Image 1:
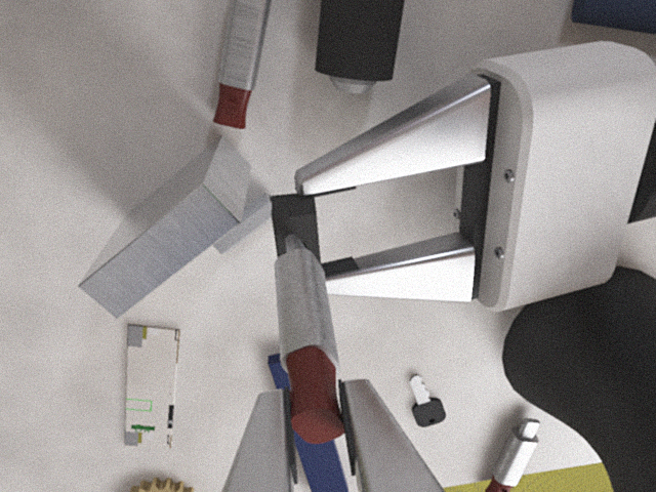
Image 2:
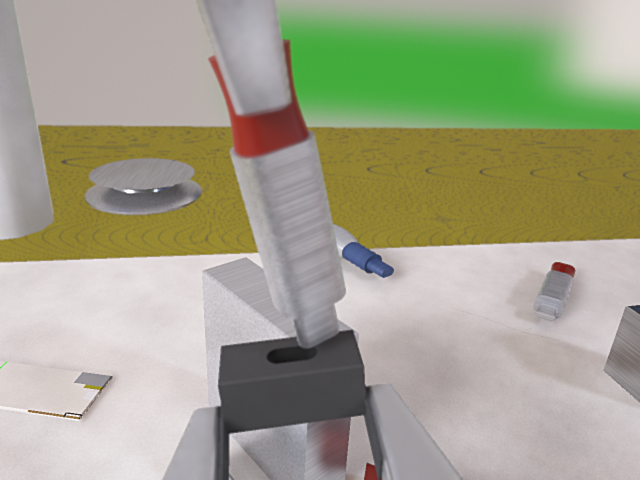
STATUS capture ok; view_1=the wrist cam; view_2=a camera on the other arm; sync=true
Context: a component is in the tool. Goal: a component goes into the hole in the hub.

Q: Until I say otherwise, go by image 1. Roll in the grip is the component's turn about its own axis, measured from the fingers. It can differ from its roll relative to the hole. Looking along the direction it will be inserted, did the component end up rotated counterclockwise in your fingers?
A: Yes
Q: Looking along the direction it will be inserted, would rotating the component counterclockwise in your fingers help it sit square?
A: No
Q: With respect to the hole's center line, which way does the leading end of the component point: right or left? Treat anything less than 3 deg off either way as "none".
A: none
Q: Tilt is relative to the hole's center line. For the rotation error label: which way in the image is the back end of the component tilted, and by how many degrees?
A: Right, 2°
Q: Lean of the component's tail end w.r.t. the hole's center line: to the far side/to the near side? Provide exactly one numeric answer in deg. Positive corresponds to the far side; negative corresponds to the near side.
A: 8
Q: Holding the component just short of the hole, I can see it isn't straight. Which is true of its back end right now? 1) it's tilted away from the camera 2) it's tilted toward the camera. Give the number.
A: 1
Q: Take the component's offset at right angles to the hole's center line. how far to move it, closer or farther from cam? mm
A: farther, 7.3 mm
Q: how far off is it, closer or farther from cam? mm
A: closer, 7.3 mm
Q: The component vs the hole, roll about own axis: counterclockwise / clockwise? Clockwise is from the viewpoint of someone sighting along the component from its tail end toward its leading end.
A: counterclockwise
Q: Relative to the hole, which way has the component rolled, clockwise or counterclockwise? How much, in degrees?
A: 22 deg counterclockwise
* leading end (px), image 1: (296, 245)
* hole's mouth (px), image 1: (298, 256)
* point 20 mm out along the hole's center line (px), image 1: (301, 290)
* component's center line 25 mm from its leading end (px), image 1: (302, 296)
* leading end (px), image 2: (319, 336)
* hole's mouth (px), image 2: (291, 354)
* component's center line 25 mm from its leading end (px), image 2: (298, 251)
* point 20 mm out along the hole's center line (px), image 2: (284, 285)
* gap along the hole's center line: 4.0 mm
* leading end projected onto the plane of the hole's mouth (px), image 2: (320, 349)
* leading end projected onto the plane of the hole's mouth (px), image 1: (296, 238)
